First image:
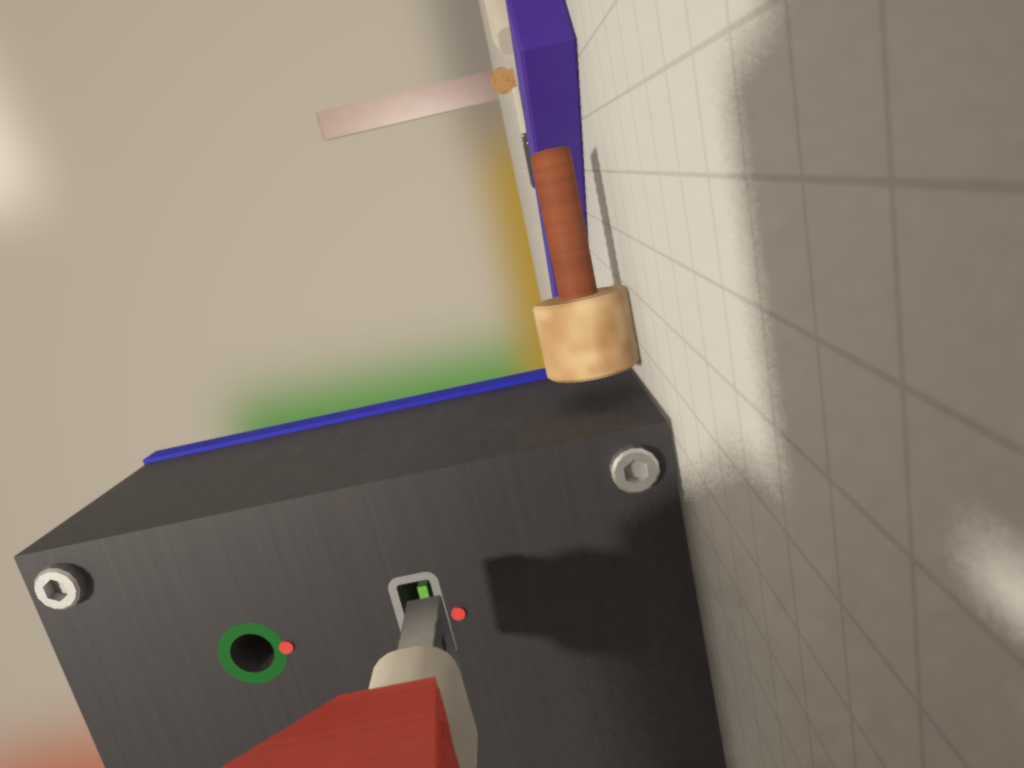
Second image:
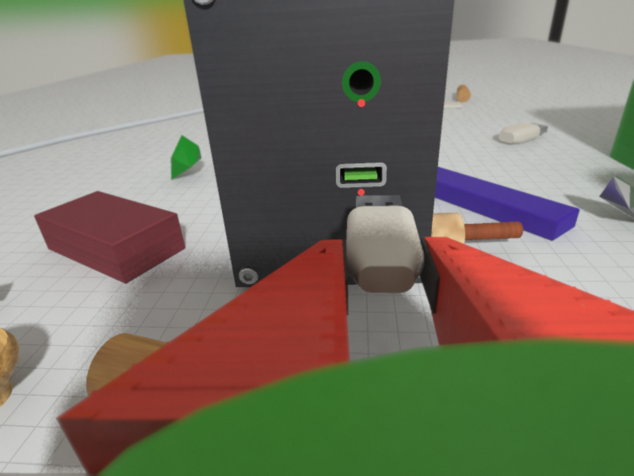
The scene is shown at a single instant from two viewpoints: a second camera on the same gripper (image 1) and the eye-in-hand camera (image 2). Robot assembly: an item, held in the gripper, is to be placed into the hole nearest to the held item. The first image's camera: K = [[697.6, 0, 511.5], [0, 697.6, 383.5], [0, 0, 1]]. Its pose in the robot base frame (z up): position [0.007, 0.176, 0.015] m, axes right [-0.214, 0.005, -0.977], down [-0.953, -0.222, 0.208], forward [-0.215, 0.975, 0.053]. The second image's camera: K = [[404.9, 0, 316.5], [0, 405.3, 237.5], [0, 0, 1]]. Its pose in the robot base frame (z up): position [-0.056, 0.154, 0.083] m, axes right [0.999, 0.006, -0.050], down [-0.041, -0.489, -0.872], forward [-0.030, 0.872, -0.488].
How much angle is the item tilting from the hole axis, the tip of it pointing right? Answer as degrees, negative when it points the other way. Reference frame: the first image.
-2
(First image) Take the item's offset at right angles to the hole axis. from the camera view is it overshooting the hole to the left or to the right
to the right
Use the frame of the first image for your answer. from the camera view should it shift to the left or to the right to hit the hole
to the left
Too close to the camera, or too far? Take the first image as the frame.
Too close.
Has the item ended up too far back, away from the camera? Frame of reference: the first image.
No
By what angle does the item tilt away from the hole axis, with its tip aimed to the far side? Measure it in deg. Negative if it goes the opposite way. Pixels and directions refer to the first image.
-3
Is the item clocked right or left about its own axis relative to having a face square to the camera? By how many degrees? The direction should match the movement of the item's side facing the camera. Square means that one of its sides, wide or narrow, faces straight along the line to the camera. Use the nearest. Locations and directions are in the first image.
left, 21°
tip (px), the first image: [435, 636]
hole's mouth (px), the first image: [423, 619]
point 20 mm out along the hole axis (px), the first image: [402, 716]
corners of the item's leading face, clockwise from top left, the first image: [406, 600], [441, 593], [463, 670], [429, 677]
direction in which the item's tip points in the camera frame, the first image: [-0.02, -0.29, 0.96]
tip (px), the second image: [377, 202]
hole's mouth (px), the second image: [361, 175]
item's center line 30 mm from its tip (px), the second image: [384, 262]
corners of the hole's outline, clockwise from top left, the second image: [339, 168], [382, 166], [382, 182], [340, 184]
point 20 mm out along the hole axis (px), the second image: [366, 203]
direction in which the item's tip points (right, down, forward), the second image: [0.08, -0.50, 0.86]
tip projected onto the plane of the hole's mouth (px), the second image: [374, 187]
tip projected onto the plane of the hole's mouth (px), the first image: [443, 591]
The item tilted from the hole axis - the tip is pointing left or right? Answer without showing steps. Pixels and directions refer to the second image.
right
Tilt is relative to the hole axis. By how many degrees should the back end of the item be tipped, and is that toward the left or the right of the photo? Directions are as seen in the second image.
3°, toward the right.
